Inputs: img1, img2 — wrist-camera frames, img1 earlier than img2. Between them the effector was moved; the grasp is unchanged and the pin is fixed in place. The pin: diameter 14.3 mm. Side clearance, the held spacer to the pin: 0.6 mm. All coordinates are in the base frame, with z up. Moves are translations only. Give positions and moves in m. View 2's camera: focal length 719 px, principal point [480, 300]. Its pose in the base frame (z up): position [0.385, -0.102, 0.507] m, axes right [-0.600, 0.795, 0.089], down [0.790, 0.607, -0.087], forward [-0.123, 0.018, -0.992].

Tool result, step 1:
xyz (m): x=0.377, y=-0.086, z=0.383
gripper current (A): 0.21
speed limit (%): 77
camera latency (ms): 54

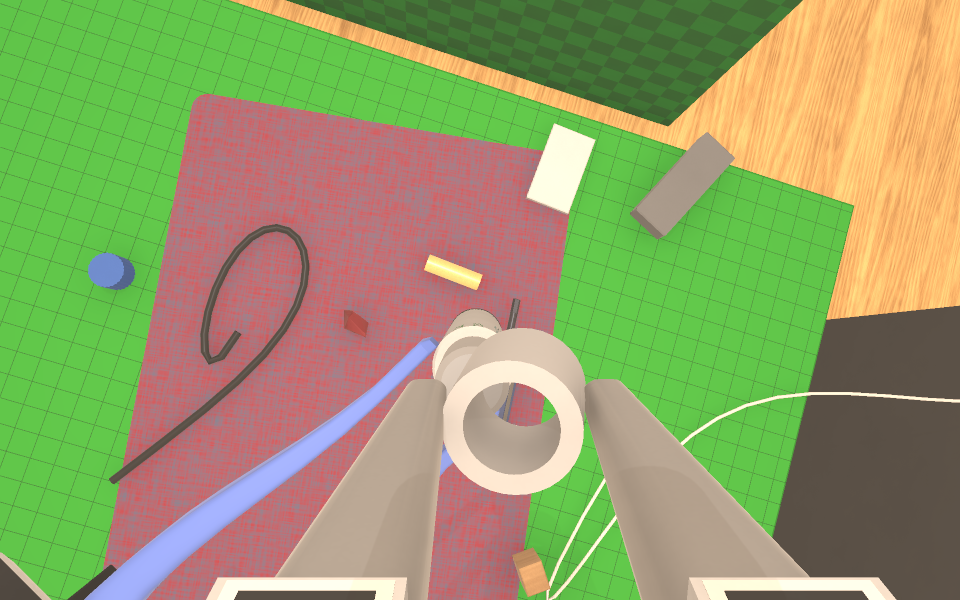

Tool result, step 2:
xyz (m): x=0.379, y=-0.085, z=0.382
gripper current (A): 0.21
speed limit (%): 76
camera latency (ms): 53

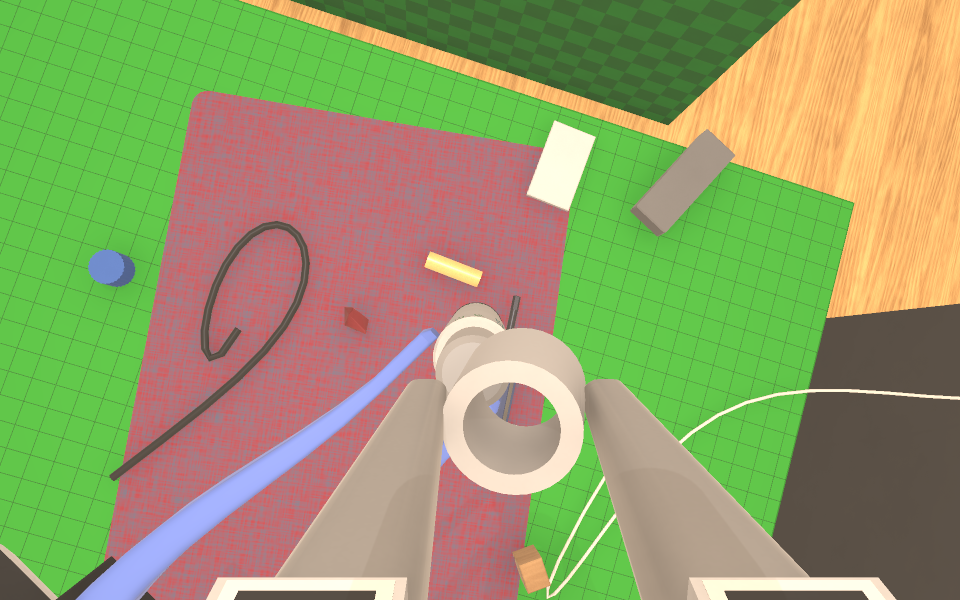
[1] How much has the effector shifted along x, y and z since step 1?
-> x=0.002, y=0.001, z=-0.001
